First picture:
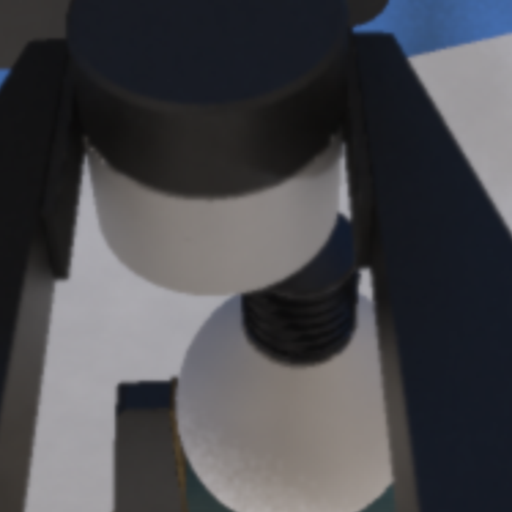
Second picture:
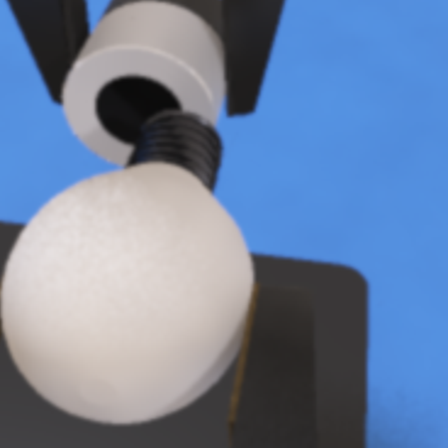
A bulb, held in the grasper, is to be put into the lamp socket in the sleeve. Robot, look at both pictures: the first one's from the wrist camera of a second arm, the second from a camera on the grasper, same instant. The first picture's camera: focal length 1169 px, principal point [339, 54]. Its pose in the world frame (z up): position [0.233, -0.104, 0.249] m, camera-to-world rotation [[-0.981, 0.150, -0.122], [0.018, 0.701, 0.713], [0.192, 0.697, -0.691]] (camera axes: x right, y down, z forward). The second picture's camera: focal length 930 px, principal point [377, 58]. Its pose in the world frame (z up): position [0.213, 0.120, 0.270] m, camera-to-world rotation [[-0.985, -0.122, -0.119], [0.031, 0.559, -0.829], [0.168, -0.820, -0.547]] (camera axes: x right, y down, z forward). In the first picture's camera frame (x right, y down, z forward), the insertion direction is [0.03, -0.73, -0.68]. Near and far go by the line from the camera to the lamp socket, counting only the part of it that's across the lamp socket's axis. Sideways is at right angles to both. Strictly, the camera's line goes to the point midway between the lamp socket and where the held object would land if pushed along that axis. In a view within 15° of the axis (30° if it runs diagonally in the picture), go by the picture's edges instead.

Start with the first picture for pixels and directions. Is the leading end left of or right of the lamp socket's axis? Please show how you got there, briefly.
Leading end at [300, 243], lamp socket at [219, 197]
Gap along the axis ≈ 8.2 mm
Pushed straight in, it lands at [301, 196]
Its miss has a component of 82.3 px right
Scale that way ≈ 9.4 px/mm
Offset = 82.3 / 9.4 = 8.8 mm
Answer: Right
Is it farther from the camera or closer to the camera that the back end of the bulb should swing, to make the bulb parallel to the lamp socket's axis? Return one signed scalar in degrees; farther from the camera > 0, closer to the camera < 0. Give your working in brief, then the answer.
Leading end at [300, 243]
30 mm back along its center line: [298, 389]
If it were straight, that would be at [298, 387]
The difference has a component of 2.5 px closer to the camera
At about 6.92 px/mm, that's 2.5 / 6.92 = 0.4 mm
Its back end leans asin(0.4 / 30) = 1° that way, so its leading end points farther from the camera
Answer: 1
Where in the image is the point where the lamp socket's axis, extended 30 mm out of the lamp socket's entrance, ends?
[228, 353]
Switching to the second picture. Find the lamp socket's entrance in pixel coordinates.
[139, 112]
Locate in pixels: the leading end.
[181, 143]
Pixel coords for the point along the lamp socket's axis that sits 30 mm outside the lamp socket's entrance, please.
[88, 236]
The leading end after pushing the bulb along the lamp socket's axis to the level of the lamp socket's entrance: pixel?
[191, 113]
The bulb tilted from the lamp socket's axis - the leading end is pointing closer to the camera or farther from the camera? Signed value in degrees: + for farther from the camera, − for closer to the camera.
1
